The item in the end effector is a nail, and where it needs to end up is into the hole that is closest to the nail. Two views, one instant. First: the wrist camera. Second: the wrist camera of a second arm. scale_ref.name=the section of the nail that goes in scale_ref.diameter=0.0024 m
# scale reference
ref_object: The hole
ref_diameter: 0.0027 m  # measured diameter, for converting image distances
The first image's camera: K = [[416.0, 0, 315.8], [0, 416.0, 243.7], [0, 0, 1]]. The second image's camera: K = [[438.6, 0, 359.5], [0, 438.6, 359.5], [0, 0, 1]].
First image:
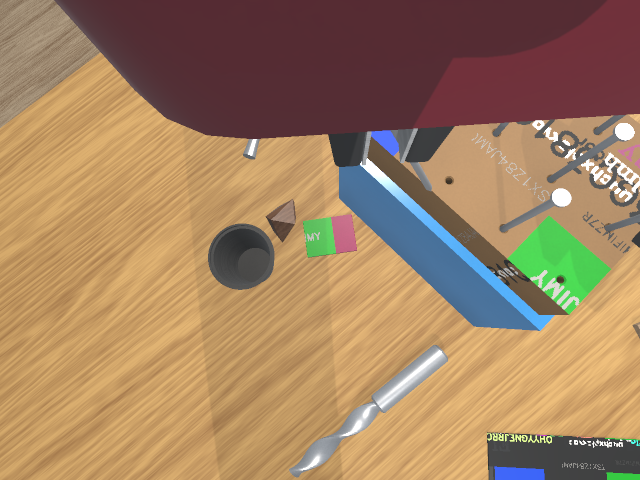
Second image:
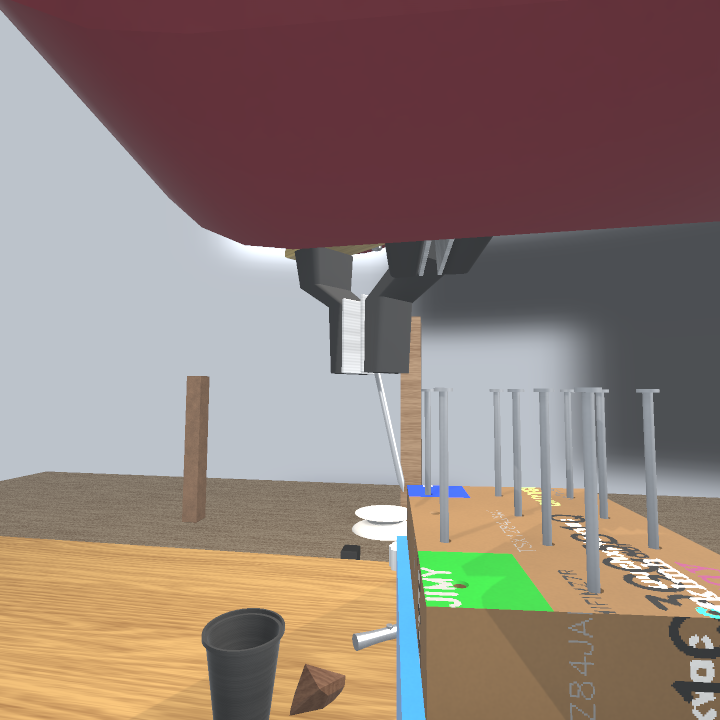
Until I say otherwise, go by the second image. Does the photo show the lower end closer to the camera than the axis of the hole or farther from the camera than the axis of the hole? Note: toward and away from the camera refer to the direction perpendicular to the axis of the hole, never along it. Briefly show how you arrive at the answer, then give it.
The second image: lower end at (403, 492), hole at (434, 512)
The first image: lower end at (430, 190), hole at (449, 180)
Let g be the gap along the axis, d the offset away from the second image's camera, and s the offset to the right in the second image
s ≈ -10.4 mm
In the second image it looks 6.2 mm out along the axis: 0.97 g + 0.26 d + 0.01 s = 6.2
In the first image it looks -2.8 mm across the axis (right is positive): -0.99 d + 0.16 s = -2.8
Solving: g = 6.2 mm, d = 1.1 mm
Final answer: farther
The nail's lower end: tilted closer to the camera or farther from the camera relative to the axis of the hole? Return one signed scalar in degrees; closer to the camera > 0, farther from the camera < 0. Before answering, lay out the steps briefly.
If it were straight, the nail would be seen about 77° from end-on
It's seen about 99° from end-on
Its rear end leans 99 - 77 = 22° farther from the camera, so its lower end points closer to the camera
Final answer: +22
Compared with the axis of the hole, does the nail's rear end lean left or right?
left
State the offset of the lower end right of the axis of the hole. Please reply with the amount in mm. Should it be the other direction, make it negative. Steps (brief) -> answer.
Lower end at (403, 492), hole at (434, 512)
Gap along the axis ≈ 6.2 mm
Pushed straight in, it lands at (403, 510)
Its miss has a component of 31.4 px left
Scale that way ≈ 3.02 px/mm
Offset = 31.4 / 3.02 = 10.4 mm
Final answer: -10.4
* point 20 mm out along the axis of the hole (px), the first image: (464, 161)
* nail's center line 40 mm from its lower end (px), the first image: (400, 139)
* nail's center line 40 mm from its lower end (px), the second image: (379, 385)
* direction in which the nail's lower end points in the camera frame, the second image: [0.18, 0.88, -0.44]
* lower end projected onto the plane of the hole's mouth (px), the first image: (427, 195)
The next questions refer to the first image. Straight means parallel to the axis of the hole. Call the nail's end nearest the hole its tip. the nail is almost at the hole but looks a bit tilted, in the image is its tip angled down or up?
its tip is angled down.
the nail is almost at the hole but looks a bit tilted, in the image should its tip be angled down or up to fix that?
its tip should be angled up.
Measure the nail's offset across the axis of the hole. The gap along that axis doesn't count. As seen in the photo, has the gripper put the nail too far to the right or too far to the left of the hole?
It has put it too far to the left.
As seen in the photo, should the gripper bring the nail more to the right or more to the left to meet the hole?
It should bring it more to the right.
